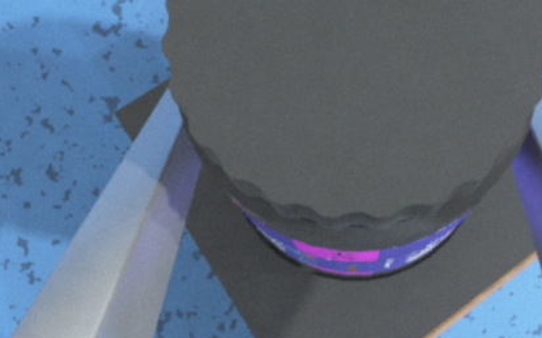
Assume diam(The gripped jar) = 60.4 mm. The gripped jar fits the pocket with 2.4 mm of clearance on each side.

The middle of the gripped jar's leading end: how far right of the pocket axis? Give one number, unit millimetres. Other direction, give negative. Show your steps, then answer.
Leading end at (356, 156), pocket at (355, 152)
Gap along the axis ≈ 1.6 mm
Pushed straight in, it lands at (356, 158)
Its miss has a component of 0.9 px right
Scale that way ≈ 3.84 px/mm
Offset = 0.9 / 3.84 = 0.2 mm
Answer: 0.2
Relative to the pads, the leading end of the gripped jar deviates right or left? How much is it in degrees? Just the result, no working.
0°
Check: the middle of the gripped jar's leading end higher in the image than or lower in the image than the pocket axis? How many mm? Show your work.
Leading end at (356, 156), pocket at (355, 152)
Gap along the axis ≈ 1.6 mm
Pushed straight in, it lands at (356, 158)
Its miss has a component of 5.9 px down in the image
Scale that way ≈ 3.74 px/mm
Offset = 5.9 / 3.74 = 1.6 mm
Answer: lower, 1.6 mm
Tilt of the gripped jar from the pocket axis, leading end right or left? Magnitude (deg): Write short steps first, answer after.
Leading end at (356, 156)
50 mm back along its center line: (356, 94)
If it were straight, that would be at (356, 95)
The difference has a component of 0.4 px right
At about 5.24 px/mm, that's 0.4 / 5.24 = 0.1 mm
Its rear end leans asin(0.1 / 50) = 0° that way
Answer: 0°
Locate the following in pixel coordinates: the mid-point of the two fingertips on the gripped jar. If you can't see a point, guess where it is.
(356, 76)
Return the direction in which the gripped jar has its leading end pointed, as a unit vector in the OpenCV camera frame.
[0.00, 0.33, 0.94]
